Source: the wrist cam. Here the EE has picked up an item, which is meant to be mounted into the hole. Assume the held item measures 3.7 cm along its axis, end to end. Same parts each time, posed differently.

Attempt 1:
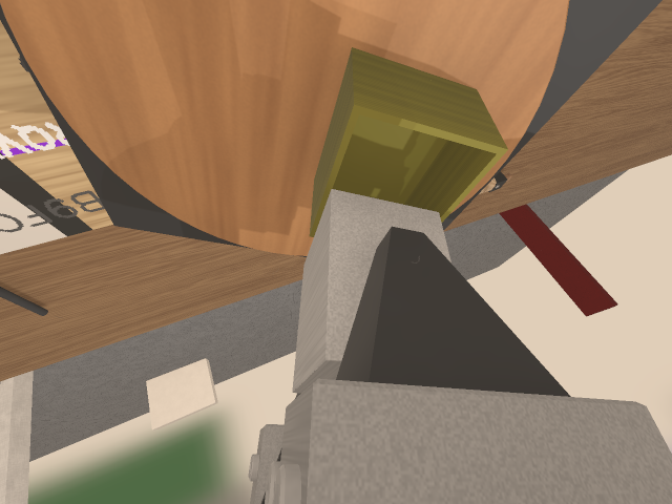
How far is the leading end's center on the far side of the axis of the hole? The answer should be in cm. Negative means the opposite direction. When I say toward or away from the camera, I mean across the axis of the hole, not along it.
1.5
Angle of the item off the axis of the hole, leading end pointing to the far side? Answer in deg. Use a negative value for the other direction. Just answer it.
-0.4
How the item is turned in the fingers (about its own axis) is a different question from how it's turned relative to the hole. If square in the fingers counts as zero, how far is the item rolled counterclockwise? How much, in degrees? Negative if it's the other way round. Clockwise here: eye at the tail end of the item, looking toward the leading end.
0.0
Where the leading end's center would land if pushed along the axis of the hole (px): x=362, y=241

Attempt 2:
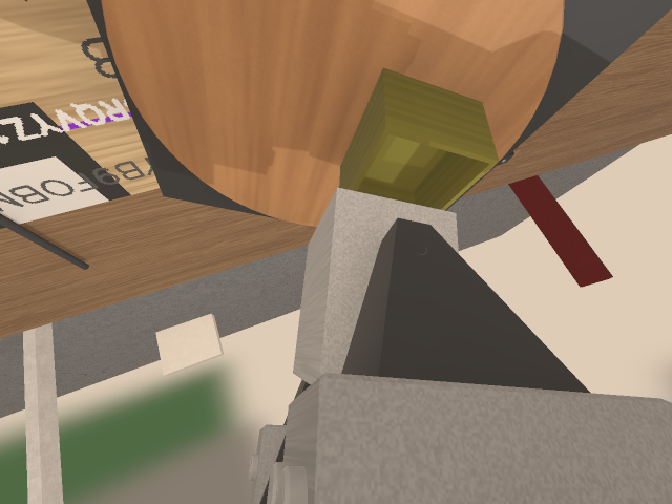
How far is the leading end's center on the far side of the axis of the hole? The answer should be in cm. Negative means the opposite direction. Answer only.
-0.6
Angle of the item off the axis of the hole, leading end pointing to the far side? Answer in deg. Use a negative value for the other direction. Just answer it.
-7.1
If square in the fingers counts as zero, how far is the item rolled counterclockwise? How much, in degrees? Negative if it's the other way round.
0.0
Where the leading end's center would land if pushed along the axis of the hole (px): x=369, y=182

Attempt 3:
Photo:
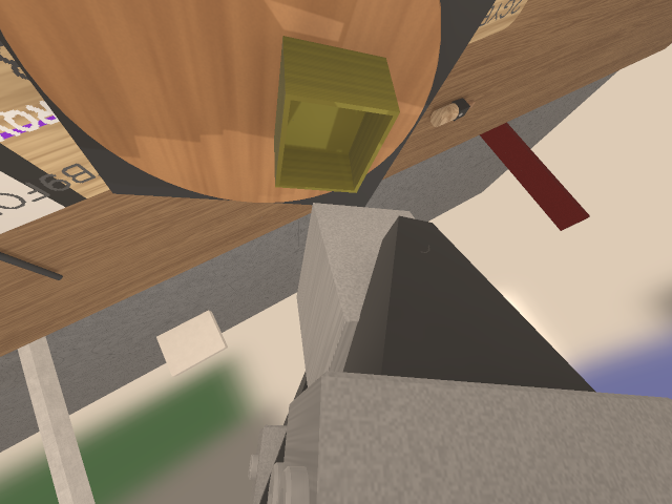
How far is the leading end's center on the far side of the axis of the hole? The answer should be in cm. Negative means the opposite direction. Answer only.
0.7
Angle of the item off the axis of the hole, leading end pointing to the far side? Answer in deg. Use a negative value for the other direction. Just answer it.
26.8
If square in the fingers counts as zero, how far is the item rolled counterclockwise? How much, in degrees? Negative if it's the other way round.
1.1
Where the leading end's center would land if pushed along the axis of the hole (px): x=337, y=167

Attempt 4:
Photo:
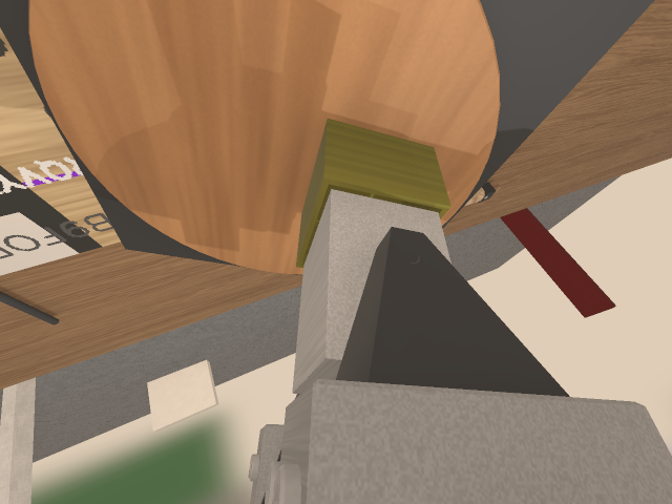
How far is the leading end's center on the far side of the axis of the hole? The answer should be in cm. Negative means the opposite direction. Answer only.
0.0
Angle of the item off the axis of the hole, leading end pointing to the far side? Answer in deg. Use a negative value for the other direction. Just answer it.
0.0
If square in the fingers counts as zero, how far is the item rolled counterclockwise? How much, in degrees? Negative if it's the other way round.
0.0
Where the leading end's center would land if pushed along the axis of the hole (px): x=362, y=241

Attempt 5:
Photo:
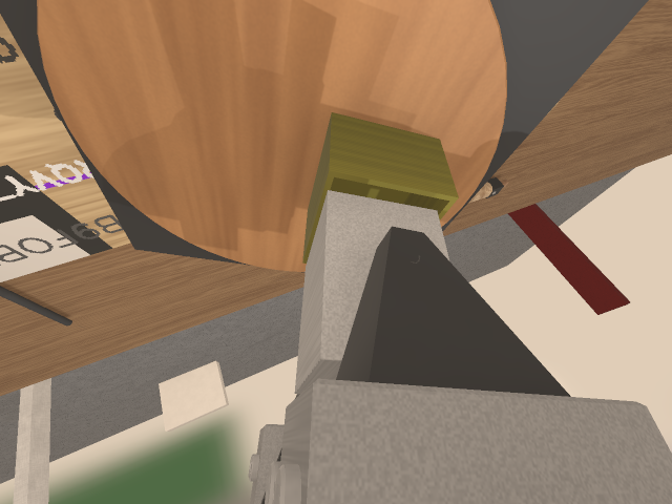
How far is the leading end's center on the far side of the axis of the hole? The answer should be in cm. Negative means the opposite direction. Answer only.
0.1
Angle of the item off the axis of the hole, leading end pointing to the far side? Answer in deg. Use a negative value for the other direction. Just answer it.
0.0
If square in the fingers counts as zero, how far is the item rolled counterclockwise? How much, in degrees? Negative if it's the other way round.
2.3
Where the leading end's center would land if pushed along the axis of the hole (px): x=362, y=238

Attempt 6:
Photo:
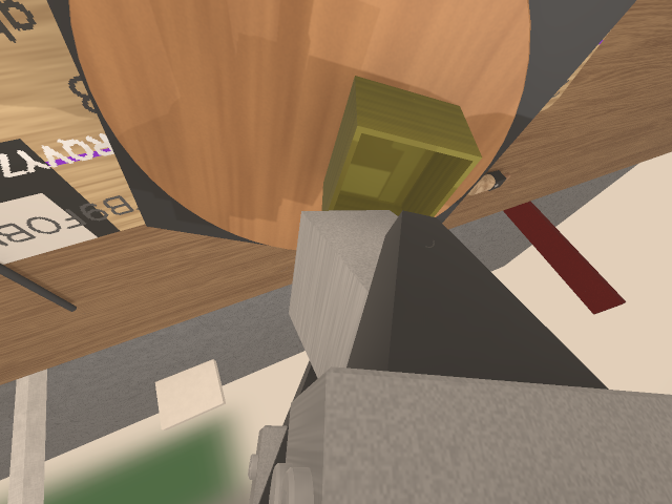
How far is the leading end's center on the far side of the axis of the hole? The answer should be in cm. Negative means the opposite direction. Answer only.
1.3
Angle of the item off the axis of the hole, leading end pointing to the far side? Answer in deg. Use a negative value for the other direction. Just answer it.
17.9
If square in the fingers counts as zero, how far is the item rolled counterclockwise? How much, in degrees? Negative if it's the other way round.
-4.9
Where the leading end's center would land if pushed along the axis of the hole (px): x=337, y=230

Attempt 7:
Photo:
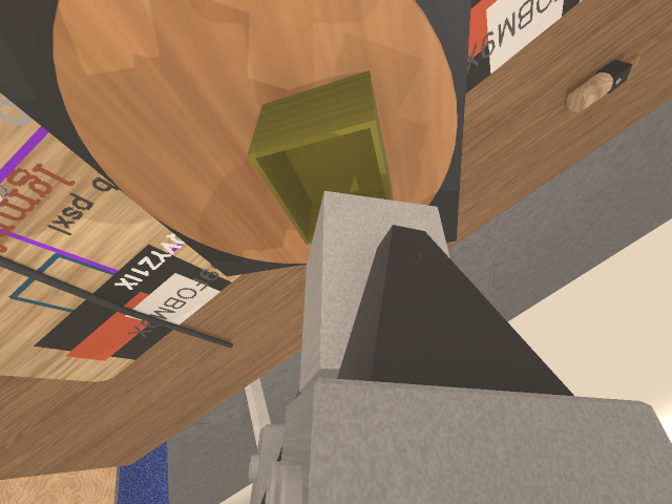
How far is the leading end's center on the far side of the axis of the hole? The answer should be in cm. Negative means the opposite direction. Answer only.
0.6
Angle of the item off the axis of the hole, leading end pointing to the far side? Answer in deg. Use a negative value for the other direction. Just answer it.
-3.1
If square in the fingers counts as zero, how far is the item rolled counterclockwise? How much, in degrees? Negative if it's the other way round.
4.1
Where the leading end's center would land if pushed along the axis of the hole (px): x=360, y=210
